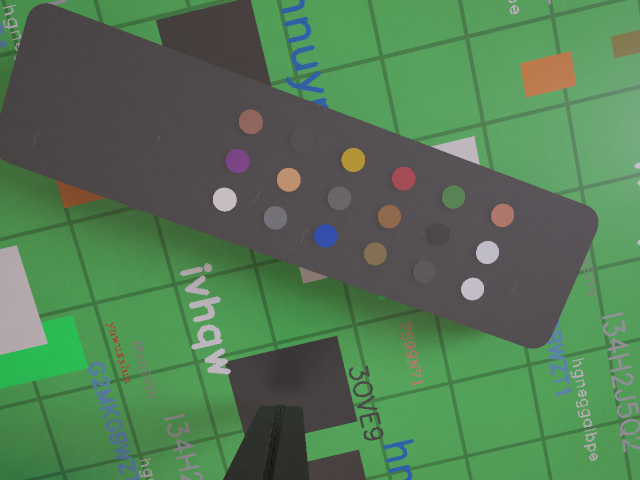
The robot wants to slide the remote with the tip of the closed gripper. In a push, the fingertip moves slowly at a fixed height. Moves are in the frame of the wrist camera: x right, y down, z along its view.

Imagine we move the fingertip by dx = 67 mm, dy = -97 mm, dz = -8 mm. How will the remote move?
It slides, and turns counterclockwise by about 35° (seen from above).
